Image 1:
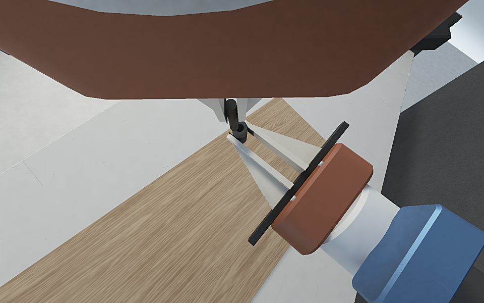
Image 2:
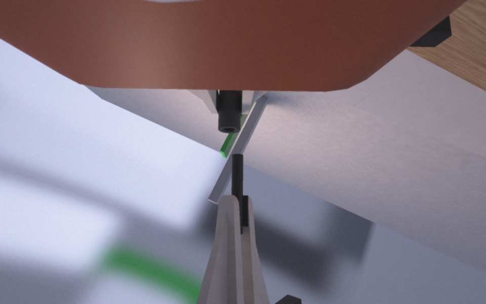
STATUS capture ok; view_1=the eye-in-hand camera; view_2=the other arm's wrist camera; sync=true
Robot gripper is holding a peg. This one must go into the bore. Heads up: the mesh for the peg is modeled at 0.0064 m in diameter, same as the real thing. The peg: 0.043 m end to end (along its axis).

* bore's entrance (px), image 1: (239, 127)
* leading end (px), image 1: (234, 126)
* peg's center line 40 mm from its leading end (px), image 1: (231, 106)
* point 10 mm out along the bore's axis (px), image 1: (239, 124)
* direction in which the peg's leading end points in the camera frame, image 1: [0.00, 0.17, 0.99]
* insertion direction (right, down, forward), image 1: [0.00, 0.17, 0.99]
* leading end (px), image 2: (237, 154)
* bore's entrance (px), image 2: (229, 130)
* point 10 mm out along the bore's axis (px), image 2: (228, 146)
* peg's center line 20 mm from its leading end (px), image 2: (237, 190)
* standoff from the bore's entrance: 1.45 cm
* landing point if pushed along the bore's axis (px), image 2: (238, 130)
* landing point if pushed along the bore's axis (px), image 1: (234, 131)
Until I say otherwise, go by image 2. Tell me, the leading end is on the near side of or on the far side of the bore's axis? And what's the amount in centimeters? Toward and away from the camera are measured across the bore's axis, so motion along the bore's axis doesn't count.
far side, 0.05 cm
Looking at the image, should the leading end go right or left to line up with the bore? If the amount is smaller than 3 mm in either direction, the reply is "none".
left
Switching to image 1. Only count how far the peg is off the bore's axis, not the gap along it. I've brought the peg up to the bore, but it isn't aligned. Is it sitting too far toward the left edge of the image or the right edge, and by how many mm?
The left edge, 4.2 mm
